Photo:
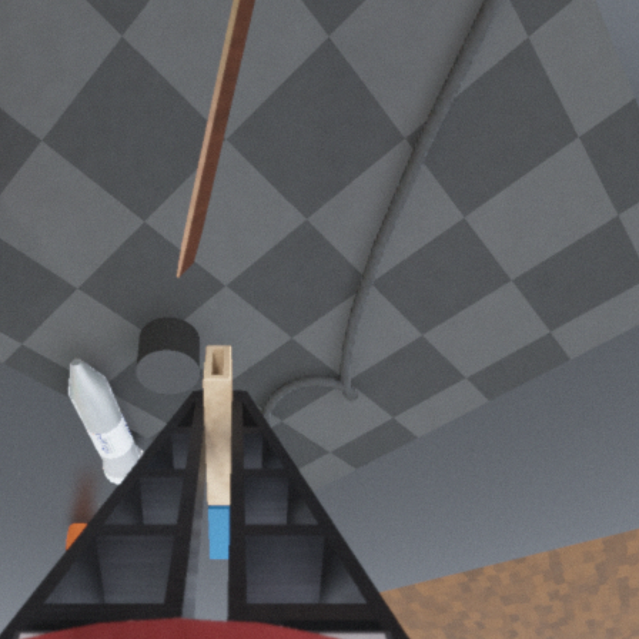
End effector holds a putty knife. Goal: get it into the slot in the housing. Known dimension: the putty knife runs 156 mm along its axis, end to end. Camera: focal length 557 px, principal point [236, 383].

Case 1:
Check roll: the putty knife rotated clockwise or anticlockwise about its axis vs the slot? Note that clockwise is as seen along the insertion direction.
Clockwise
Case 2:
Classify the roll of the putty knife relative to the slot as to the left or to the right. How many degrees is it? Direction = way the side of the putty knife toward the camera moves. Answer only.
Left, 14.1°
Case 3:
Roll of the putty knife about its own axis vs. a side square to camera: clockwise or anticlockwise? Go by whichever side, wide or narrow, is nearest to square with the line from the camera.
Clockwise
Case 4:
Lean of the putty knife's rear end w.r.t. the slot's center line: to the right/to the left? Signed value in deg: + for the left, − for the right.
-14.5
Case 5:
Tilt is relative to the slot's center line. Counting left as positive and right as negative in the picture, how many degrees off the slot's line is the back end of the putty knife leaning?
-14.5°
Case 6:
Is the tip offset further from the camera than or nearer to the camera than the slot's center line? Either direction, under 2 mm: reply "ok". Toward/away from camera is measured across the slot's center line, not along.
Nearer
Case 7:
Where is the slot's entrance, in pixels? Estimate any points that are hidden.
[218, 361]
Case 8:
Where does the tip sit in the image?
[185, 269]
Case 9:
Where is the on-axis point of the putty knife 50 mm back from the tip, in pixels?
[240, 19]
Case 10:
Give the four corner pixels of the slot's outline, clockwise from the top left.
[213, 348], [224, 348], [223, 375], [211, 375]
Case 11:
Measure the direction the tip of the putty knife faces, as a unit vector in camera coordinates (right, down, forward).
[-0.25, 0.82, 0.52]
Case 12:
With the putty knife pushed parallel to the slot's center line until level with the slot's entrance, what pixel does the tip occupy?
[190, 373]
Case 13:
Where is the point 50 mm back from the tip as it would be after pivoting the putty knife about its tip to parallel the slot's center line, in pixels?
[172, 9]
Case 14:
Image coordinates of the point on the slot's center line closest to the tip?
[215, 260]
